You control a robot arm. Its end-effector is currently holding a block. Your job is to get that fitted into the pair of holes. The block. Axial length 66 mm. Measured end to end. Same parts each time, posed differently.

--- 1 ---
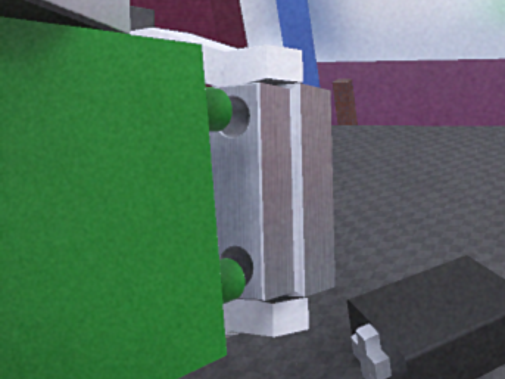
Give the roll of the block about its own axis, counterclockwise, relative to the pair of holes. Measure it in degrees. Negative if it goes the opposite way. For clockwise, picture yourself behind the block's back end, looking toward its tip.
-1

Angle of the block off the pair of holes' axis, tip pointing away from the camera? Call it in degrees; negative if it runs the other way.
-4

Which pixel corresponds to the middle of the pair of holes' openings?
(234, 192)

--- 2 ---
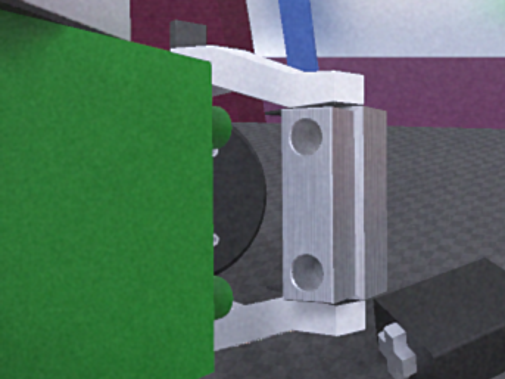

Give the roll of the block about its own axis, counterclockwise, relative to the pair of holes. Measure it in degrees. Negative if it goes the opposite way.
0

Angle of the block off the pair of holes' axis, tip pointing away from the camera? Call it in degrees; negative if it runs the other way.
0

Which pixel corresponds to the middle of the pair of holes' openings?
(306, 205)

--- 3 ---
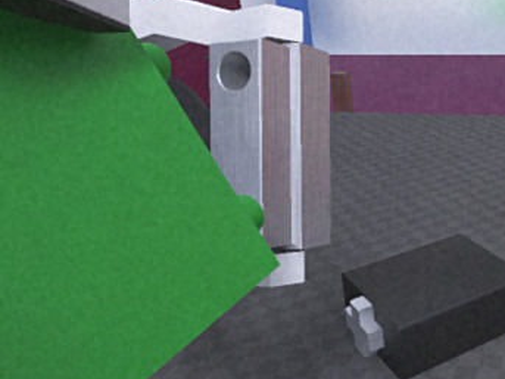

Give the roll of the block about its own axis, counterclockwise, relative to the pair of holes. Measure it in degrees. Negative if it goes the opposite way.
24

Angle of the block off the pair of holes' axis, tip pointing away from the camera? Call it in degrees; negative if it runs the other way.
8

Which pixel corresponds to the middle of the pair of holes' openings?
(234, 144)

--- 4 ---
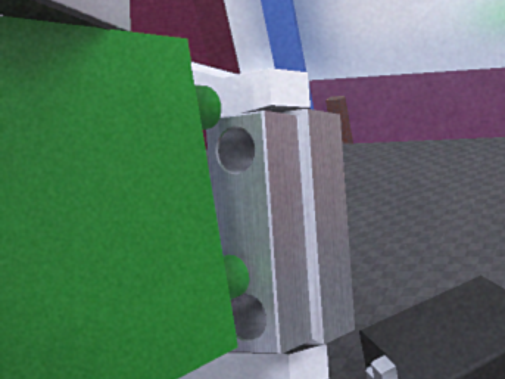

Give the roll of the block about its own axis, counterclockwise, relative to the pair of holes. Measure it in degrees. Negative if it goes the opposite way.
1

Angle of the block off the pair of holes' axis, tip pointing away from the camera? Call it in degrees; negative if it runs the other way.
-3

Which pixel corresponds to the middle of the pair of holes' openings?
(240, 233)

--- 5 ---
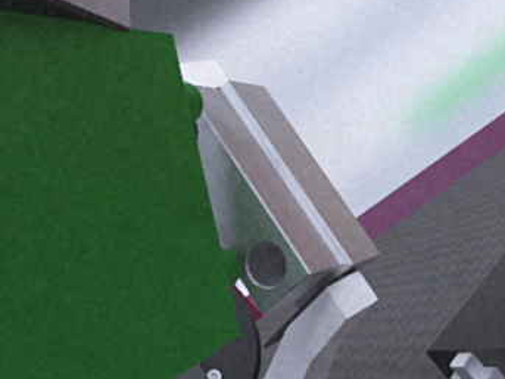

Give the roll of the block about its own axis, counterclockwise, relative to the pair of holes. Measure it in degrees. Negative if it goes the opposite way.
-29

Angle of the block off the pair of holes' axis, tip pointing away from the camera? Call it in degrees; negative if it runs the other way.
4

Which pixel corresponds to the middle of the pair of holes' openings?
(221, 197)

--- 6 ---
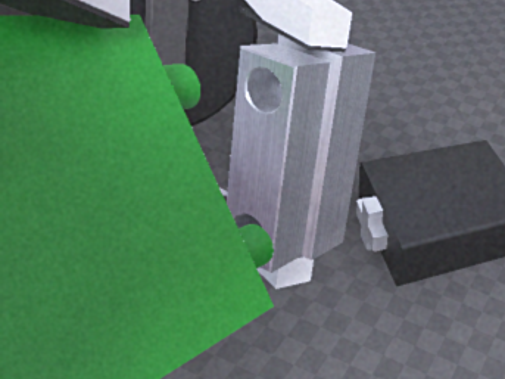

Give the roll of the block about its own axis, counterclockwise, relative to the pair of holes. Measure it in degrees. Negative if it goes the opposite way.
39

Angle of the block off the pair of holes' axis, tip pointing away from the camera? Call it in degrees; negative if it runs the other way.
0

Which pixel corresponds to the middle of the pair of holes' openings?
(255, 165)

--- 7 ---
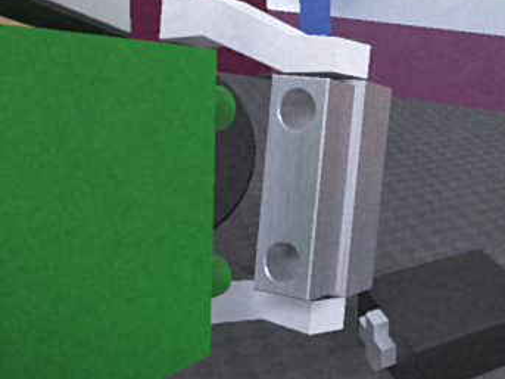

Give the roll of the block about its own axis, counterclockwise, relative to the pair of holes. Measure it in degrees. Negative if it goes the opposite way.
-1

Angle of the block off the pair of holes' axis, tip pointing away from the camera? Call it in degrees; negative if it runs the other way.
-1

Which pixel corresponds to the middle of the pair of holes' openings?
(289, 186)

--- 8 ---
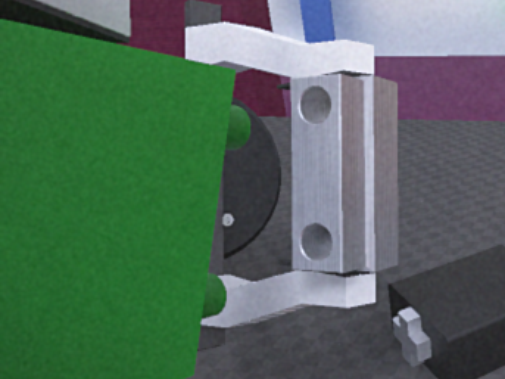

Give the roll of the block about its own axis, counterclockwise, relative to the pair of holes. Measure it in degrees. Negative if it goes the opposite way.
-11

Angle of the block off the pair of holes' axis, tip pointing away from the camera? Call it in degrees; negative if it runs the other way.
-2

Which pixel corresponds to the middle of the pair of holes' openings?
(315, 173)
